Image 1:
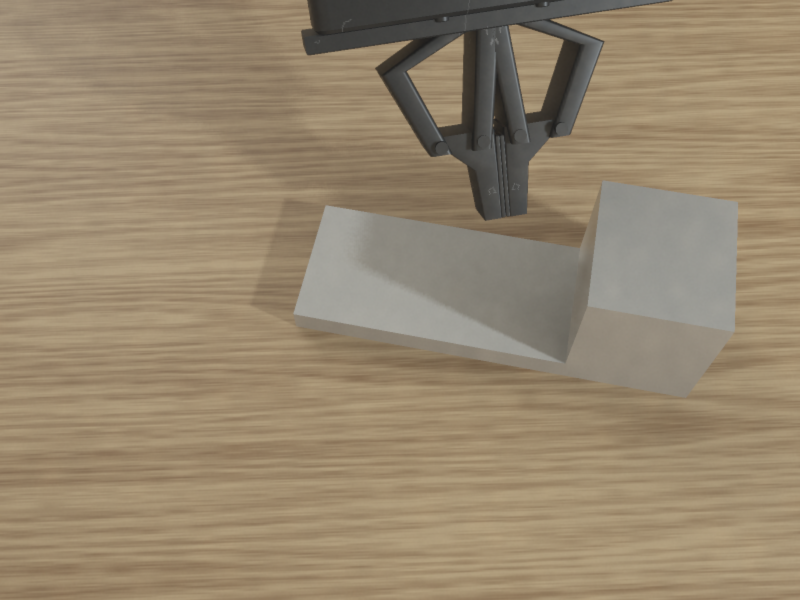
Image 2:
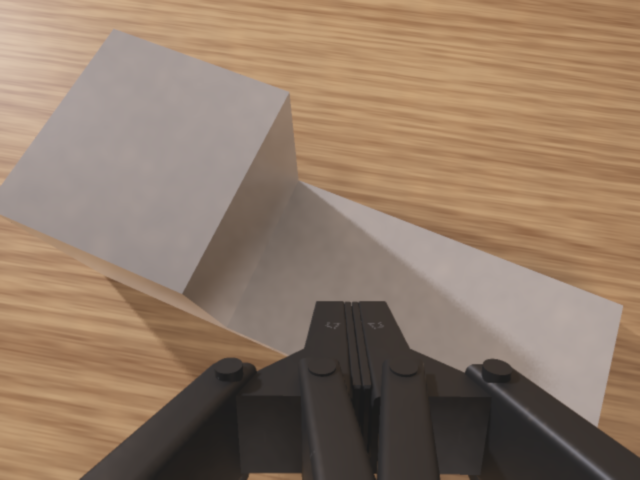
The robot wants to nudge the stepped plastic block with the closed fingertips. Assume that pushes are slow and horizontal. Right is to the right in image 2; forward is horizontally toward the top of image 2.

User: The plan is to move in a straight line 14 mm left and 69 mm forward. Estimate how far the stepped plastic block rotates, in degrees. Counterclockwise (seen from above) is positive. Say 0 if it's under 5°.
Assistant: 0
